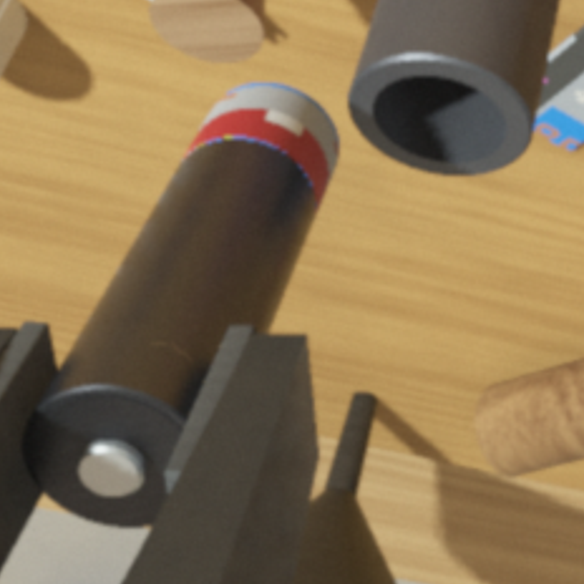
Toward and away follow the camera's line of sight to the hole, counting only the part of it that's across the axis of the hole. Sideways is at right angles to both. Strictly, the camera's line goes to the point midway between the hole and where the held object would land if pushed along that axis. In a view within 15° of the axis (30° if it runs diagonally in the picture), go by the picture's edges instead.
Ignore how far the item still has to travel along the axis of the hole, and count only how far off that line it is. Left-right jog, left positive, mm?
-16.2 mm
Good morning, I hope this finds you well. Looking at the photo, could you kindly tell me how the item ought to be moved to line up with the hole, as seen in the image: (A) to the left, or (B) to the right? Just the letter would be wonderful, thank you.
B
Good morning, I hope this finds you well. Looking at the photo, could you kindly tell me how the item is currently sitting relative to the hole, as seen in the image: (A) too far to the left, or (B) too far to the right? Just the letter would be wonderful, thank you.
A
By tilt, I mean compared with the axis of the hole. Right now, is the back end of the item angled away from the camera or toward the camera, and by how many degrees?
Toward the camera, 21 degrees
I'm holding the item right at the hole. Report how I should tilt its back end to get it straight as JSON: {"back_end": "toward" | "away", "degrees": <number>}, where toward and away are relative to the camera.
{"back_end": "away", "degrees": 21}
